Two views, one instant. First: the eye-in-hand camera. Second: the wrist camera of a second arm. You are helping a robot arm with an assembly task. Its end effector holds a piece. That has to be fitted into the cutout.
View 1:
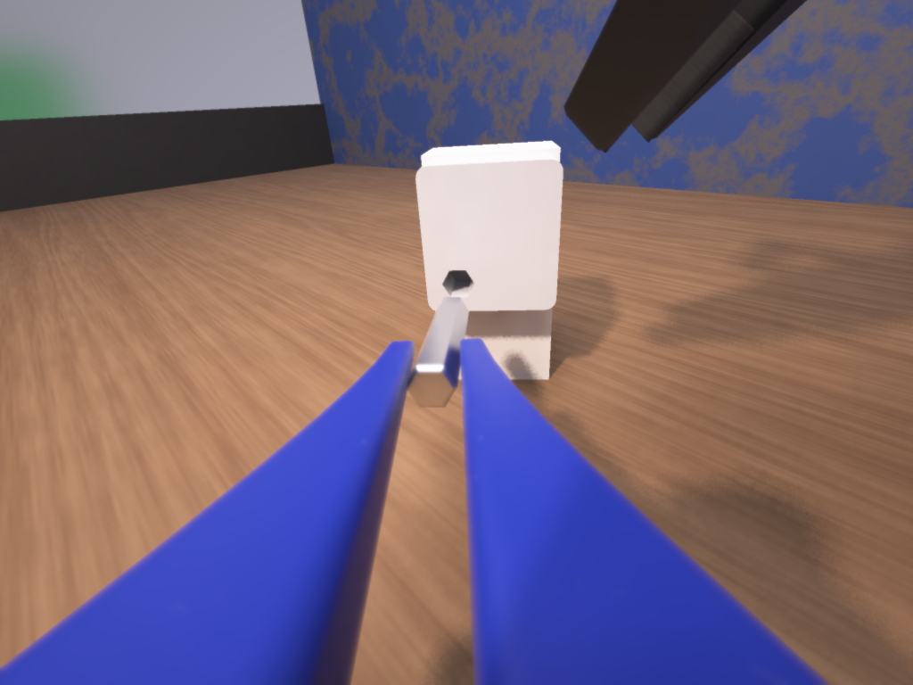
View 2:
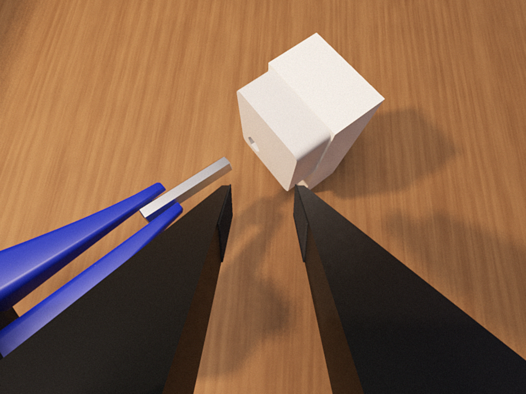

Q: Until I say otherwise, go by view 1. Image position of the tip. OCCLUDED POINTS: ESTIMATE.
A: (452, 310)

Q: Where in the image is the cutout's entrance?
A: (458, 283)

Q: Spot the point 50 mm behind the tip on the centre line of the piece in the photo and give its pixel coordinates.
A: (438, 362)

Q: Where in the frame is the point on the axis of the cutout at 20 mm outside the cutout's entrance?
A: (453, 303)

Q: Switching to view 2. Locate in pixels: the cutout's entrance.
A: (253, 144)

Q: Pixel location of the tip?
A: (227, 162)

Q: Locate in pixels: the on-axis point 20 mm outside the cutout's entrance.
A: (230, 159)

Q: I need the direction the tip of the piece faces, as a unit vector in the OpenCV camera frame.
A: [0.77, -0.56, 0.31]

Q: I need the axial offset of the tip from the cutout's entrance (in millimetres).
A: 22.9 mm

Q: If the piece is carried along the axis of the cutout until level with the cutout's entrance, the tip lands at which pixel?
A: (253, 145)

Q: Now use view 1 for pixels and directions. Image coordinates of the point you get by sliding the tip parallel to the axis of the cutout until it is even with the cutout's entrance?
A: (458, 287)

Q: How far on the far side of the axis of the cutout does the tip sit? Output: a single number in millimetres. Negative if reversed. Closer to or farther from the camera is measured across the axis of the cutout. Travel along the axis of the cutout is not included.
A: 1.7

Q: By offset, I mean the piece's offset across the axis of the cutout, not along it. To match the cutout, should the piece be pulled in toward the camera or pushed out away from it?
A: Pulled in

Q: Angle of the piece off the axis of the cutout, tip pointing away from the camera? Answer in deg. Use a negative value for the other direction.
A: 9

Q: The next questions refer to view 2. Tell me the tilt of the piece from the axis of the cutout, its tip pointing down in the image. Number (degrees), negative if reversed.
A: 2
